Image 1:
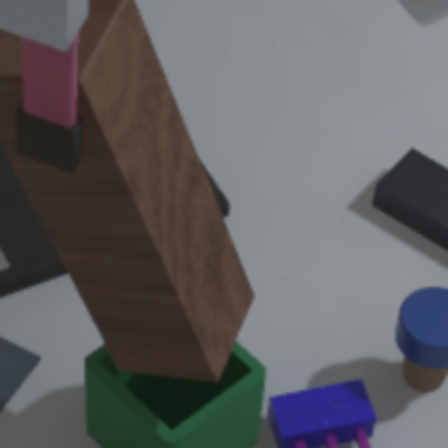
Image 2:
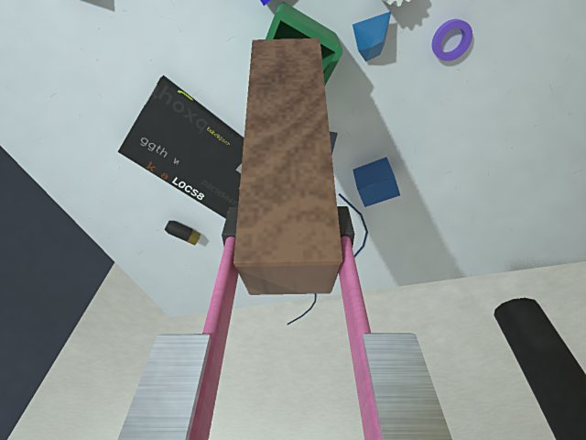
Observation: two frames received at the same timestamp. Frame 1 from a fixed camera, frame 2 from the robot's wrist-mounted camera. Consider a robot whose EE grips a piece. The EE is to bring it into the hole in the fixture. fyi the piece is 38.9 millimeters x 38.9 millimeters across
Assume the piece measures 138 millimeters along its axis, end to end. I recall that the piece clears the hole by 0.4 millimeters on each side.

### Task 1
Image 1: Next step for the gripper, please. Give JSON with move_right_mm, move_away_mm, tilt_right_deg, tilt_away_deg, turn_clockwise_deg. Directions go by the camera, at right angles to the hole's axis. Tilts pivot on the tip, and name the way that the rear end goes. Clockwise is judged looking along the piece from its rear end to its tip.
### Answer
{"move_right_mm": -3.8, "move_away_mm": -3.7, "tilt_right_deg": 19, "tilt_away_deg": -4, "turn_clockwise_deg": 27}
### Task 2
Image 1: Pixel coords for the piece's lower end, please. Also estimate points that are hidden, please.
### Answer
(187, 334)
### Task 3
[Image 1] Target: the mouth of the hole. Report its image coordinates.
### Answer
(175, 365)
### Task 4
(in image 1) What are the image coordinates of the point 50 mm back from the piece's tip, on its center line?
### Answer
(143, 238)
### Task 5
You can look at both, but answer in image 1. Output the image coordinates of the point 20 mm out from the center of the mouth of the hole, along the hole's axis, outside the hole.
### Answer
(177, 332)
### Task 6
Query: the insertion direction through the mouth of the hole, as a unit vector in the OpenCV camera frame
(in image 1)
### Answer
[-0.07, 0.54, 0.84]
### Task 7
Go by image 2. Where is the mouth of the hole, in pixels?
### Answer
(294, 67)
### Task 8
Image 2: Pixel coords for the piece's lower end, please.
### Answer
(286, 69)
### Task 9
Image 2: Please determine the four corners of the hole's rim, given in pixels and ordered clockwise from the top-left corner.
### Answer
(280, 20), (335, 52), (307, 106), (256, 80)
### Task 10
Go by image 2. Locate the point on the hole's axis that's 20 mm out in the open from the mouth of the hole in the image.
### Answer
(294, 76)
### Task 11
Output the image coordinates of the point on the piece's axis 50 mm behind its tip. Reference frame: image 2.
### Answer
(287, 126)
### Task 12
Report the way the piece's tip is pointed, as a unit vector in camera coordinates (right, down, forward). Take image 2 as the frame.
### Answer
[-0.02, -0.87, 0.49]
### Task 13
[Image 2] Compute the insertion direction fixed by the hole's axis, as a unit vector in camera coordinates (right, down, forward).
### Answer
[0.02, -0.66, 0.75]
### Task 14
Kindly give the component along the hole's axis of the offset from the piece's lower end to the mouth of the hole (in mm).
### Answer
13.9 mm
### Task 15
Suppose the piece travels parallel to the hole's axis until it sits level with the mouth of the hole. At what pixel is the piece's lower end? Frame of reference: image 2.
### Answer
(287, 63)
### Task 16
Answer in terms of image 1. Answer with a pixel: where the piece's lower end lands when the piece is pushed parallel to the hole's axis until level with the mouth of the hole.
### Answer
(186, 358)
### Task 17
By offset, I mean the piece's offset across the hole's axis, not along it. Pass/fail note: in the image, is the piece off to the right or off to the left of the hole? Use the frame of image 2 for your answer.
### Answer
Off to the left
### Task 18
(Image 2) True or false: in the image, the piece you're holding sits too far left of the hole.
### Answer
True
